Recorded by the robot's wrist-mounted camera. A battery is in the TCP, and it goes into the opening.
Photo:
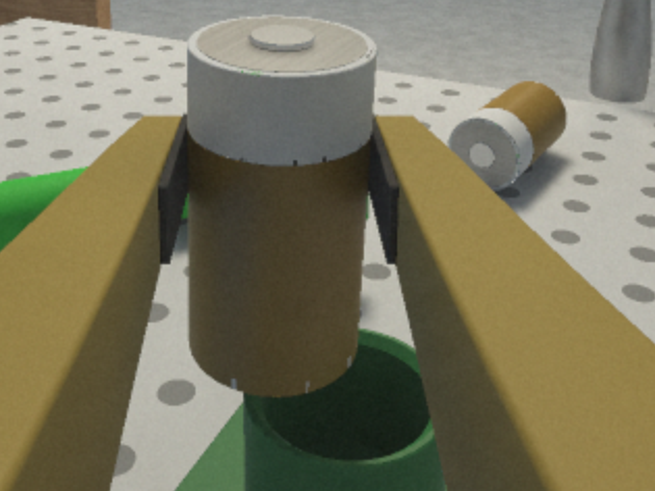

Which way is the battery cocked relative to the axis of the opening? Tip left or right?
Left
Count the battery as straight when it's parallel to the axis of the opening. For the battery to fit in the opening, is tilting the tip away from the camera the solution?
No
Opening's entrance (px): [345, 387]
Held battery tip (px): [273, 337]
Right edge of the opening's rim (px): [431, 390]
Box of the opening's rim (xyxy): [260, 335, 431, 452]
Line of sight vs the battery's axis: 52°
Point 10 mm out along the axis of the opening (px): [346, 344]
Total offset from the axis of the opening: 14.4 mm
